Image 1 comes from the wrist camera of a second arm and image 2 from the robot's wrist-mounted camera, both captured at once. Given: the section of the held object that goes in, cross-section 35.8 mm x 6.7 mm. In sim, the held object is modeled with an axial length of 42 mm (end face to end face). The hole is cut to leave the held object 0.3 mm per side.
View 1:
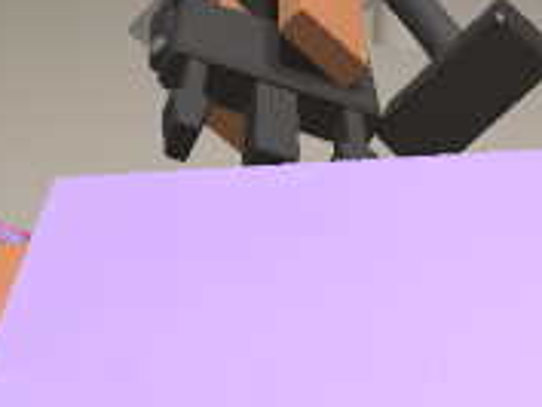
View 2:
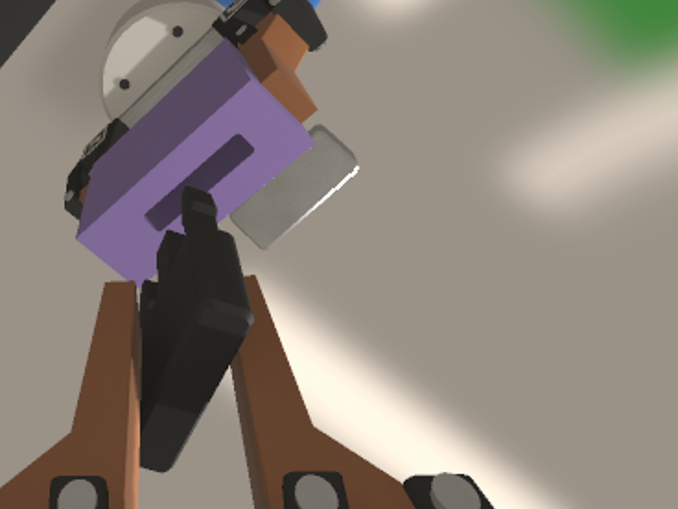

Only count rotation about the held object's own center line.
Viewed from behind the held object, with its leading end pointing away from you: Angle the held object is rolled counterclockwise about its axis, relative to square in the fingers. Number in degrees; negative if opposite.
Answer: -24
